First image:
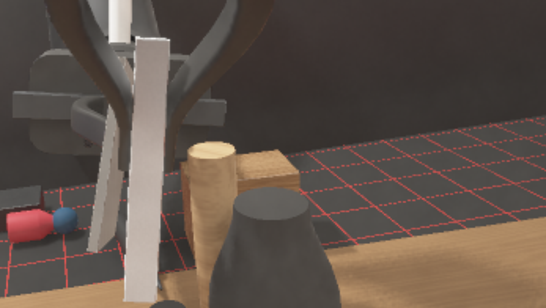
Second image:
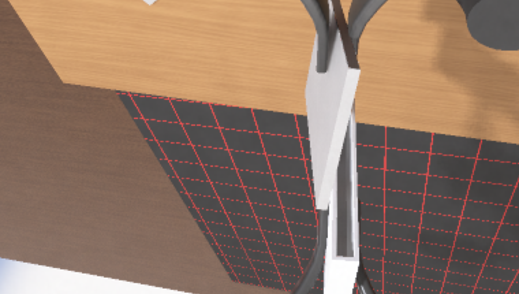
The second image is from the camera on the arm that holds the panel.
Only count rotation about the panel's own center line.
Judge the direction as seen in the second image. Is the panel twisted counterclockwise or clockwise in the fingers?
Counterclockwise
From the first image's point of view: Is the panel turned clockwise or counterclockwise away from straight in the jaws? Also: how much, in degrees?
Clockwise, 6°
